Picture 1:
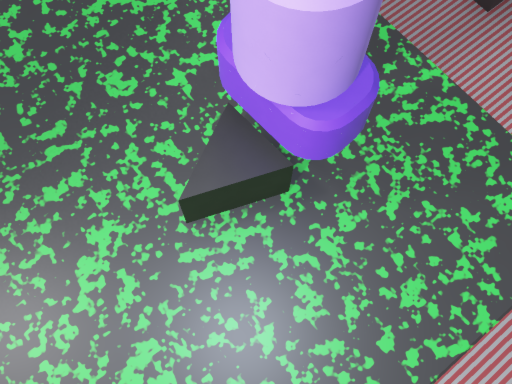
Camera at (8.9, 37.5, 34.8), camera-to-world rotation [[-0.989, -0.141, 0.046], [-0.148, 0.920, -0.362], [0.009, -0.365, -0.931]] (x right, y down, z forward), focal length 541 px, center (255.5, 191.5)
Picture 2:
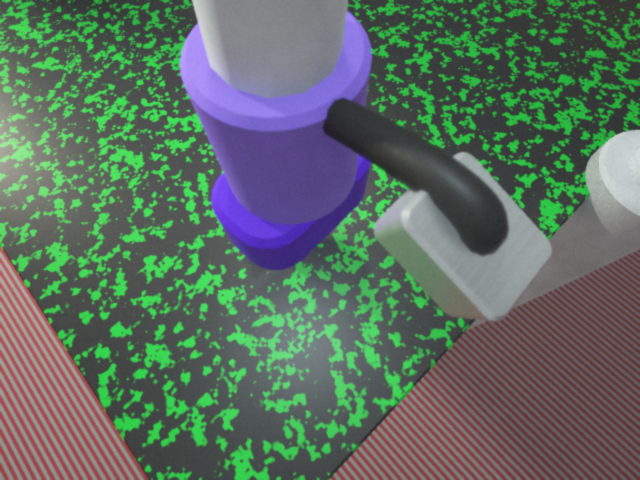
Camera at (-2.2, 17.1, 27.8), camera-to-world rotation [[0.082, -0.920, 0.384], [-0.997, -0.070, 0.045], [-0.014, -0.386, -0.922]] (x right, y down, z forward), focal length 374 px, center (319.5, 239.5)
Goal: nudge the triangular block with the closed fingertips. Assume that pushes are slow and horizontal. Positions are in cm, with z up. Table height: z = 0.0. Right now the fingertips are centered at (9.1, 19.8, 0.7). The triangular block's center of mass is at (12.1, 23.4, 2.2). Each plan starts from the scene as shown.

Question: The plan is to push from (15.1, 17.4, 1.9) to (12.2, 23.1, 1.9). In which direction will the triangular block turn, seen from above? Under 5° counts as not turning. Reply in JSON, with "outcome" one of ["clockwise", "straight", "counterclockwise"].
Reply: {"outcome": "clockwise"}

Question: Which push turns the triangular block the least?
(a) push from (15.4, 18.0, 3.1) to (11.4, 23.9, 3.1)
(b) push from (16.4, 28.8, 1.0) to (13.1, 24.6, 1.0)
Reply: (b)

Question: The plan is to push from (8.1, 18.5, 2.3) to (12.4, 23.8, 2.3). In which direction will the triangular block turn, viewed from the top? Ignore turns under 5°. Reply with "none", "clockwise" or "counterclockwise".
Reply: none

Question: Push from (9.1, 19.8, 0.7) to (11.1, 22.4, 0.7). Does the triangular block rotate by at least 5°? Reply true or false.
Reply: false

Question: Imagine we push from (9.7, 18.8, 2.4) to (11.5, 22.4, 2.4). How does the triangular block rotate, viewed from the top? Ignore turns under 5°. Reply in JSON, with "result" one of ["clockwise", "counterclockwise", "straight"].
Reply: {"result": "straight"}
